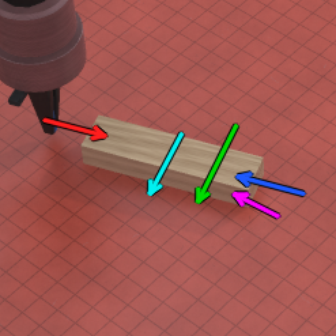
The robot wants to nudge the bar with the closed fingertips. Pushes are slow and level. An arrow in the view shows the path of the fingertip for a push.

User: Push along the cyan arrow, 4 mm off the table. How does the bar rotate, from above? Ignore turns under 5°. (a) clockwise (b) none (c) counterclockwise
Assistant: c
